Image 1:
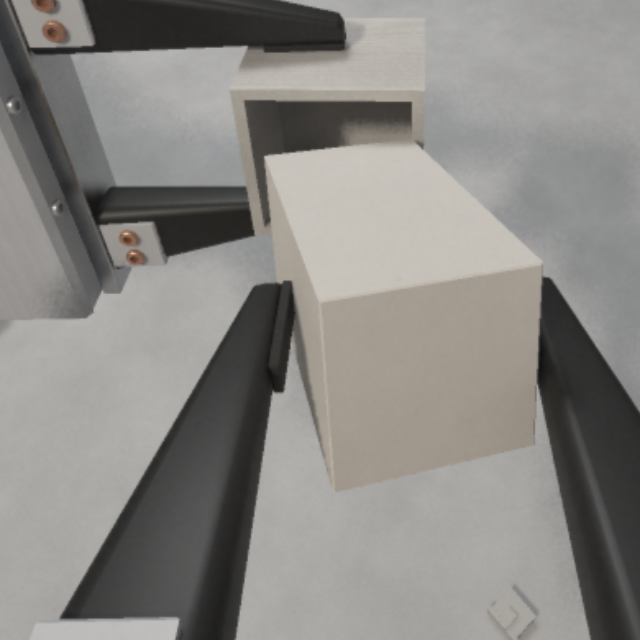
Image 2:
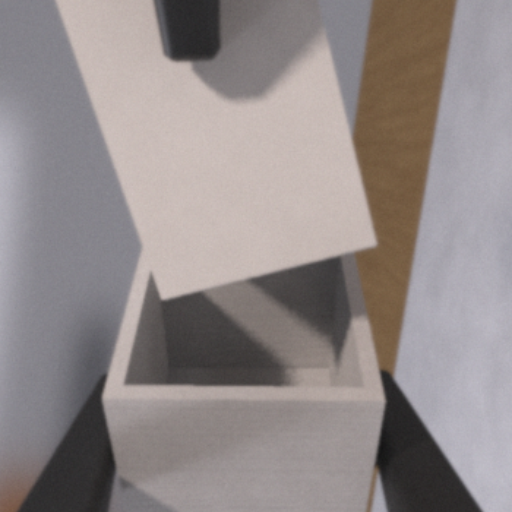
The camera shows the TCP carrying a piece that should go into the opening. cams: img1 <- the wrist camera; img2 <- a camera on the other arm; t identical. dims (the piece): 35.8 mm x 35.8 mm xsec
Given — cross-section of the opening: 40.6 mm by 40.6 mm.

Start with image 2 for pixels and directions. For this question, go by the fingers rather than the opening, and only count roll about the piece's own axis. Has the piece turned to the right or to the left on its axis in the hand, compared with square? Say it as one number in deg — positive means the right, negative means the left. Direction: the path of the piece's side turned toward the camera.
0.1

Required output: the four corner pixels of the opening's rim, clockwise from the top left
(155, 250), (339, 250), (364, 387), (123, 385)

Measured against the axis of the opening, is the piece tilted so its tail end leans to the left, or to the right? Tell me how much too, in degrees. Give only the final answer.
left, 16.2°

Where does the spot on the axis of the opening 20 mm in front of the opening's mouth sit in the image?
(243, 221)

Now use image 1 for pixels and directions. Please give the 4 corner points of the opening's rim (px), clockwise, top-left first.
(243, 100), (411, 101), (411, 229), (264, 227)

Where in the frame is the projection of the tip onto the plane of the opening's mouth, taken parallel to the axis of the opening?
(348, 184)

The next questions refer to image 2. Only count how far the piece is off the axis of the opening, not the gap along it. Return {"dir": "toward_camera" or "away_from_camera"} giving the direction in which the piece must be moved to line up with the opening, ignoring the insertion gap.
{"dir": "toward_camera"}

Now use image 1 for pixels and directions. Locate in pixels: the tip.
(343, 215)

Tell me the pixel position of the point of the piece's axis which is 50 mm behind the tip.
(401, 317)

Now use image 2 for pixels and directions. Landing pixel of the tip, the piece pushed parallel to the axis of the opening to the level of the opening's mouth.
(270, 297)

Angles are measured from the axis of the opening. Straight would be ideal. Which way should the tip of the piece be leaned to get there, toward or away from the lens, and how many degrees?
Away from the lens, 19.0°

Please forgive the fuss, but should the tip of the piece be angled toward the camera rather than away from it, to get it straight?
No

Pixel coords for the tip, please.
(271, 244)

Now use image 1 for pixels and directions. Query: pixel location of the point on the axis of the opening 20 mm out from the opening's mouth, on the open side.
(324, 219)

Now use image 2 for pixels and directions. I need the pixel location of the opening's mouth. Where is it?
(245, 309)

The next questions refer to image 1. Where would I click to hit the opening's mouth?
(332, 168)

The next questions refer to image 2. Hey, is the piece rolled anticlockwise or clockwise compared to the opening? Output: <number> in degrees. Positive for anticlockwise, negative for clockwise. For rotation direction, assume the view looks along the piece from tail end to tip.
-1.0

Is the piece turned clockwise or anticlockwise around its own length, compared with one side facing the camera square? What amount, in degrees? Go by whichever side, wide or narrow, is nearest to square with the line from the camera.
clockwise, 6.9°

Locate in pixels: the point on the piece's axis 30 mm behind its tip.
(224, 83)

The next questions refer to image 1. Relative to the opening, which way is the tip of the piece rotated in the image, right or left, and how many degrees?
Left, 14.9 degrees

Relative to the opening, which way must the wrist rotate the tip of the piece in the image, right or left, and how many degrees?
Right, 14.9 degrees
